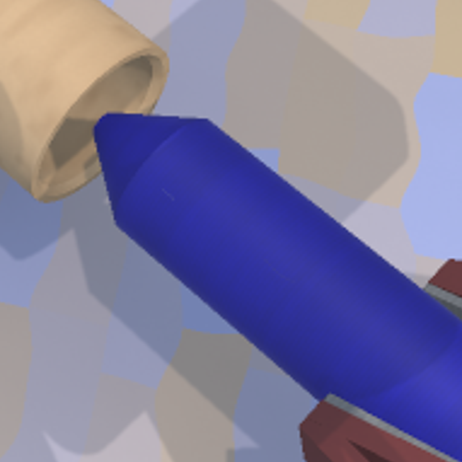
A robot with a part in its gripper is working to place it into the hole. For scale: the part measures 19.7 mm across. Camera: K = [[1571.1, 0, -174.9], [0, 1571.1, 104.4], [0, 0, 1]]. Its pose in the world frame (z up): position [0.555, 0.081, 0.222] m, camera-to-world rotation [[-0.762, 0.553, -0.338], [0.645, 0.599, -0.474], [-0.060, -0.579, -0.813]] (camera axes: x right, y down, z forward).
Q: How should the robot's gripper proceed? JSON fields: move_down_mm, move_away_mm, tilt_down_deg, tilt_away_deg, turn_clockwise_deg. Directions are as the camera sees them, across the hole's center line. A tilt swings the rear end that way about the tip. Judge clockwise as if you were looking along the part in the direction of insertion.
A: {"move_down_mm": 0.5, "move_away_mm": 1.0, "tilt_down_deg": 0, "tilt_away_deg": 0, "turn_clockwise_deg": 0}
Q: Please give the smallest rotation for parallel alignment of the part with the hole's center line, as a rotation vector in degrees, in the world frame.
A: [0, 0, 0]
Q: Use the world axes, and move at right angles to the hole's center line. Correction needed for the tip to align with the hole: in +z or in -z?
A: -z
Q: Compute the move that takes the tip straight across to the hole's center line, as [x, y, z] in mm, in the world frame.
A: [-0.1, 0.0, -1.1]
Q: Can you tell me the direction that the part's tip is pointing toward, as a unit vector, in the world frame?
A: [0.00, -1.00, 0.00]
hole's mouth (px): x=101, y=126
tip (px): x=102, y=123
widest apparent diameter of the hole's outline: 163 px
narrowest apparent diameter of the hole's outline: 57 px
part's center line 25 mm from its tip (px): x=235, y=234
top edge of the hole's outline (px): x=154, y=64
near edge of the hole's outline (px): x=78, y=107
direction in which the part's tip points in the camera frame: [-0.64, -0.60, 0.47]
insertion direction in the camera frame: [-0.64, -0.60, 0.47]
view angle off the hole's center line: 70 deg
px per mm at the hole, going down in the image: 6.9
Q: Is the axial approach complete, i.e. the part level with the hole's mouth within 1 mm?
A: yes
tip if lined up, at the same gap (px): x=102, y=127
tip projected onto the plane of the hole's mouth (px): x=101, y=122
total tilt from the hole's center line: 0 deg
